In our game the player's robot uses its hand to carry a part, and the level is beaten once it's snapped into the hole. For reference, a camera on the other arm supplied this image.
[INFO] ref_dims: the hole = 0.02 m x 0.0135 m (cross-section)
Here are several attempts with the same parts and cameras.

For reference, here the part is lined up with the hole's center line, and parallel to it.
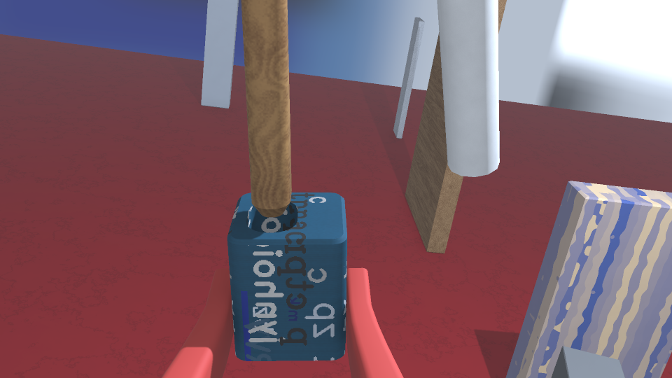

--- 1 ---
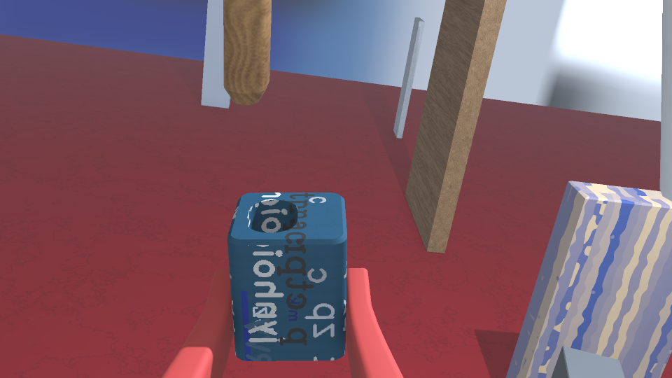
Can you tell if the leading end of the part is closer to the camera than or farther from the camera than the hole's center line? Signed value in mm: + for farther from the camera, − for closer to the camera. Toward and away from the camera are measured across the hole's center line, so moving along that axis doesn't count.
-0.2

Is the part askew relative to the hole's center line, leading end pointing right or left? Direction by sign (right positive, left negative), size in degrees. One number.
-3

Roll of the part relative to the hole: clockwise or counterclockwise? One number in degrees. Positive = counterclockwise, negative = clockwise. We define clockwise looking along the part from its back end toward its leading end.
-2

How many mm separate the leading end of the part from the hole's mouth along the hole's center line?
32.9 mm

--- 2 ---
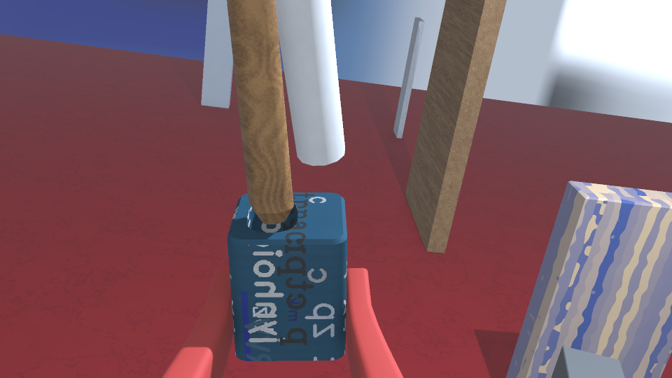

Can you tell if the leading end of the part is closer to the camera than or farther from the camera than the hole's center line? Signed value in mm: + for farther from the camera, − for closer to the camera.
-5.4

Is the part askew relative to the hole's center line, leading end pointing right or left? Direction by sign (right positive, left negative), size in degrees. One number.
3

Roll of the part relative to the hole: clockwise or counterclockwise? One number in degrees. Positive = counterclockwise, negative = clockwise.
18

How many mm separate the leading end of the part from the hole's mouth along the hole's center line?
1.9 mm

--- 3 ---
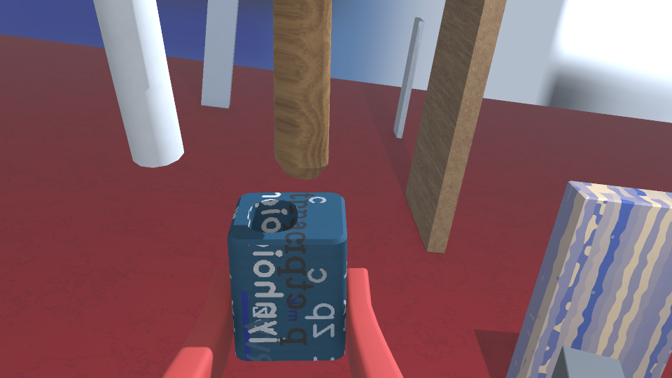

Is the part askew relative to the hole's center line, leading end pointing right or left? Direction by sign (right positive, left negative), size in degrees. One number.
-1

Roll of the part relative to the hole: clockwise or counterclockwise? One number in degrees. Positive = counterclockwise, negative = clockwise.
39

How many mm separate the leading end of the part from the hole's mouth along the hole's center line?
12.0 mm

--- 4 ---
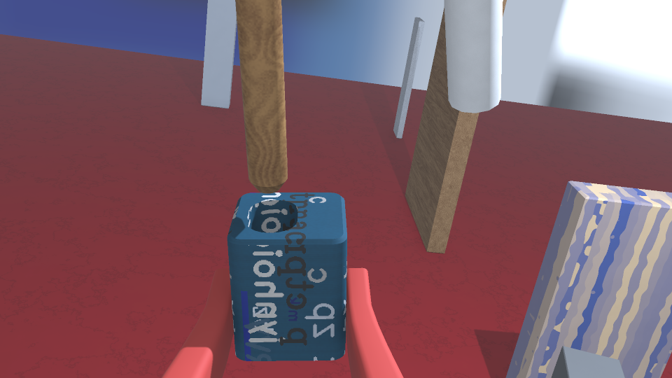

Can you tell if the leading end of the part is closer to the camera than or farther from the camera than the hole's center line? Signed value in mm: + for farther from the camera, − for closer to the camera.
2.7

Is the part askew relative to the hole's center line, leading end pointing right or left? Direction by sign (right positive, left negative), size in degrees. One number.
1

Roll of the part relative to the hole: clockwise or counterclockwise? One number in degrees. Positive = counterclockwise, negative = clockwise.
9

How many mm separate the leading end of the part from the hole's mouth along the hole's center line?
8.2 mm

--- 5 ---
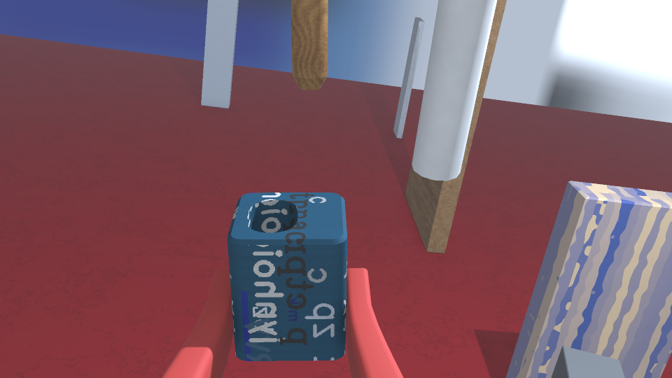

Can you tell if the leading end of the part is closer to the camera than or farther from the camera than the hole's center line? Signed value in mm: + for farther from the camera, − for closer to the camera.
31.1

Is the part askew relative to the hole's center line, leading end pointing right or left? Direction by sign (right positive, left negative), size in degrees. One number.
0

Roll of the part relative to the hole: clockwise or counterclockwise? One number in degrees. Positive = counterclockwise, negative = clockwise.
-2

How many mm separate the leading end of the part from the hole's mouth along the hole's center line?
27.3 mm

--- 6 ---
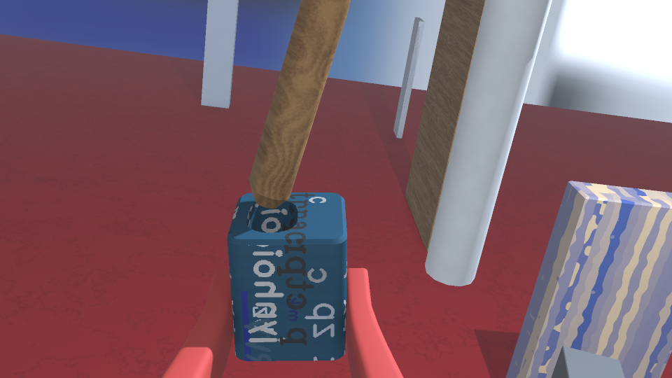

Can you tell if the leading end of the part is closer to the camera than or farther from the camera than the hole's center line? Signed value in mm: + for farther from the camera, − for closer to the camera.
5.2

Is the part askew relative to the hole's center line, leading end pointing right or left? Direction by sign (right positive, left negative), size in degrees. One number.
-18

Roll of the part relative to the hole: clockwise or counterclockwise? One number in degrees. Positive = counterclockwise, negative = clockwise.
15

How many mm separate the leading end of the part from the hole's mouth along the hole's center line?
2.0 mm

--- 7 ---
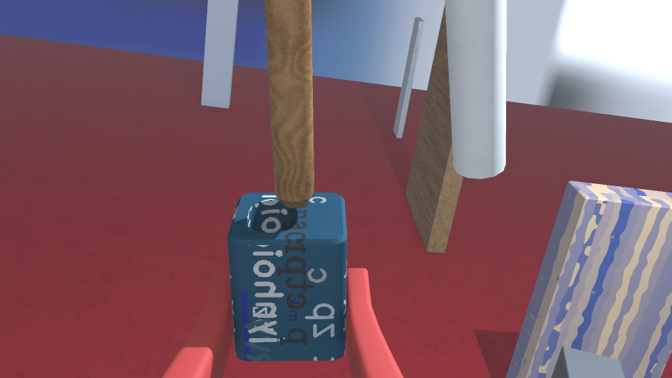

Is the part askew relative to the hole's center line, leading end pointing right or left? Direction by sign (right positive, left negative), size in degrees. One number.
1

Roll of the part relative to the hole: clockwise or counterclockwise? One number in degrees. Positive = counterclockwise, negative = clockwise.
0

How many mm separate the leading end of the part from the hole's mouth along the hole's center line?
5.0 mm
